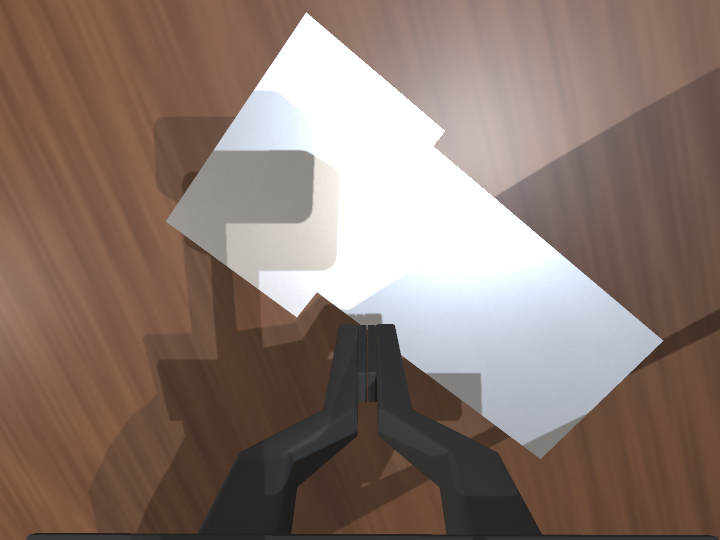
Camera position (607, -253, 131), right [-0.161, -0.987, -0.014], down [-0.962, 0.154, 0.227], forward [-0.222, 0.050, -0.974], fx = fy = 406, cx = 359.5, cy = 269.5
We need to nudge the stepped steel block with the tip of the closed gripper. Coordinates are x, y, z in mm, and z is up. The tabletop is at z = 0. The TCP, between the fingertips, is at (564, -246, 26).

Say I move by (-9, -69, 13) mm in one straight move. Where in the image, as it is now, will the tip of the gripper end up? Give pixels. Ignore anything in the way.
(657, 354)

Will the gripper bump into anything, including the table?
No

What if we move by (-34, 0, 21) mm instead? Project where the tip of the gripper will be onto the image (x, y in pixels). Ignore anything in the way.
(389, 503)
